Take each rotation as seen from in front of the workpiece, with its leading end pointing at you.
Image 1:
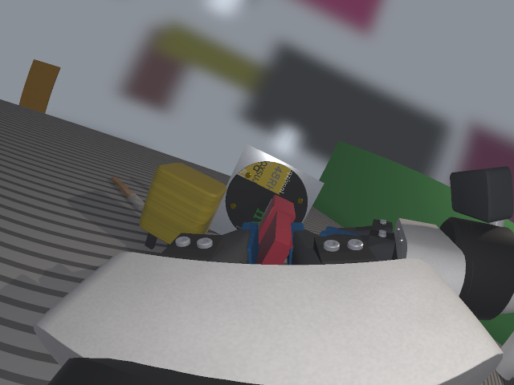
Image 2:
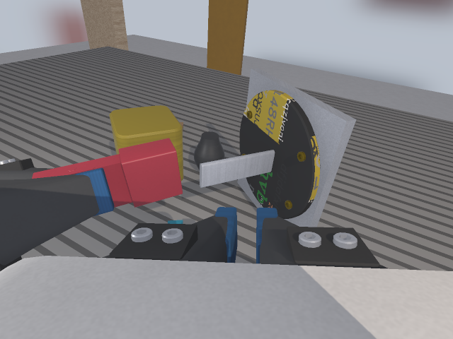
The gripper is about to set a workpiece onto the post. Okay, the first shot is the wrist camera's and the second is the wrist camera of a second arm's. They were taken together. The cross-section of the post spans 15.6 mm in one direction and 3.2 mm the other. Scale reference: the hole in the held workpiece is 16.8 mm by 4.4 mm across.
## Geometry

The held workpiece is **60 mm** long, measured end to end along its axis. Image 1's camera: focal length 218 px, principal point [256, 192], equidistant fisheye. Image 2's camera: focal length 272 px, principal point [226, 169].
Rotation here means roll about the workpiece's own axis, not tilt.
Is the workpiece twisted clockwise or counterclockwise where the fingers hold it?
counterclockwise
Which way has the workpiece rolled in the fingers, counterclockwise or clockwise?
counterclockwise
